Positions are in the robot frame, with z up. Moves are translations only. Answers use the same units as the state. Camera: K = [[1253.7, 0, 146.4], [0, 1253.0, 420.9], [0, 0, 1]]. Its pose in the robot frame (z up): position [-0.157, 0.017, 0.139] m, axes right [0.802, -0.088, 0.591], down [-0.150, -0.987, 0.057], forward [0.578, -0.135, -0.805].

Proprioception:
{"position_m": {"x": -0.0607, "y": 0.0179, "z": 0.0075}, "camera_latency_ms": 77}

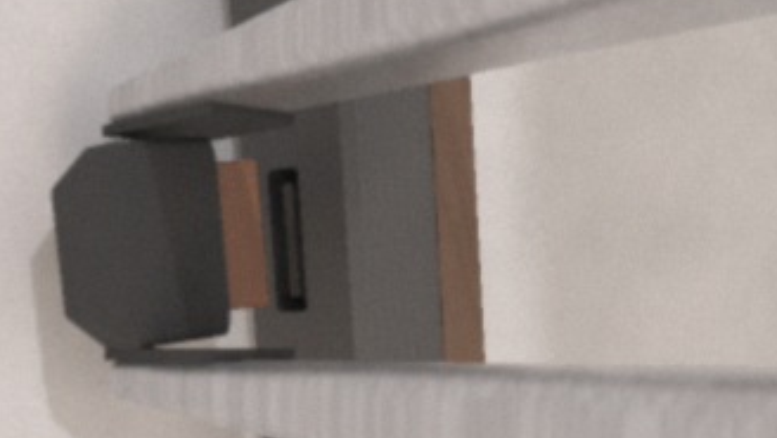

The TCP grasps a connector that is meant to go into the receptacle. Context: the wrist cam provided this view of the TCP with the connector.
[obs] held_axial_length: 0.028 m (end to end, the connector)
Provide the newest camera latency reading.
77 ms
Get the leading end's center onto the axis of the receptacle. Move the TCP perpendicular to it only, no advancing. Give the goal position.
{"x": -0.0607, "y": 0.0165, "z": 0.0062}
